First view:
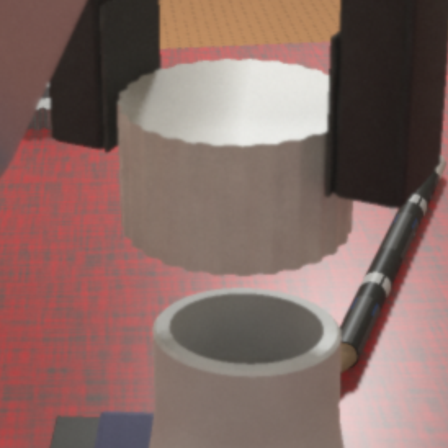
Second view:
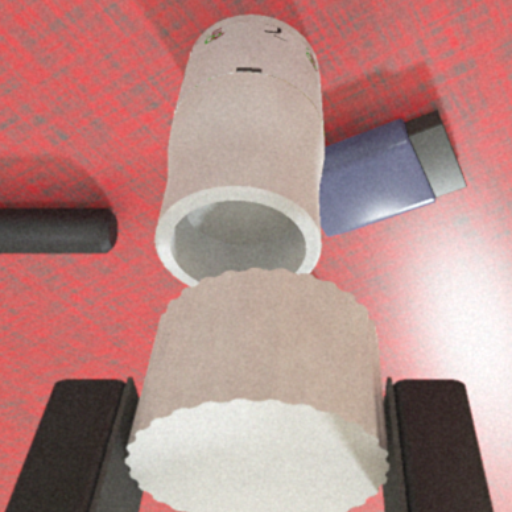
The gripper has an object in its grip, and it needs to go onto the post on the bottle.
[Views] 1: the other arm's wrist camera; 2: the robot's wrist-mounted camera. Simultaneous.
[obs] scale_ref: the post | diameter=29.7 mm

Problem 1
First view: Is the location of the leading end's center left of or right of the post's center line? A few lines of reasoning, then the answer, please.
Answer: Leading end at (234, 221), post at (245, 326)
Gap along the axis ≈ 14.5 mm
Pushed straight on, it lands at (234, 301)
Its miss has a component of 10.7 px left
Scale that way ≈ 6.22 px/mm
Offset = 10.7 / 6.22 = 1.7 mm
Answer: Left
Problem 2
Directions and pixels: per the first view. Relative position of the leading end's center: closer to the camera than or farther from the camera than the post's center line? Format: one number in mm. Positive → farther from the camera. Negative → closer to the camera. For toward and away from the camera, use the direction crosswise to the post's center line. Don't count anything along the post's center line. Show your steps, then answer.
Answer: The first view: leading end at (234, 221), post at (245, 326)
The second view: leading end at (268, 342), post at (238, 249)
Let g be the gap along the axis, d the offset away from the first view's camera, and s the offset to the right in the first view
s ≈ -1.7 mm
In the first view it looks 17.0 mm out along the axis: 0.89 g + 0.46 d = 17.0
In the second view it looks 6.4 mm across the axis (right is positive): 0.54 d - 0.84 s = 6.4
Solving: g = 14.3 mm, d = 9.2 mm
Answer: 9.2
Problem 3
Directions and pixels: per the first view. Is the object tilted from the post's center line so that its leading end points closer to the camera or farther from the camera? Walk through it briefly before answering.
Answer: If it were straight, the object would be seen about 67° from end-on
It's seen about 63° from end-on
Its back end leans 67 - 63 = 4° closer to the camera, so its leading end points farther from the camera
Answer: Farther
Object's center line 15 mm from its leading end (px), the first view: (235, 137)
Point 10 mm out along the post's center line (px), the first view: (245, 270)
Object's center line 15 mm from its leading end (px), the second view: (262, 426)
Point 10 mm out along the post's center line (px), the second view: (234, 294)
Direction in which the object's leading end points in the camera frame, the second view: [0.00, -0.62, 0.79]
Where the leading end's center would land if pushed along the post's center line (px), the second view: (270, 275)
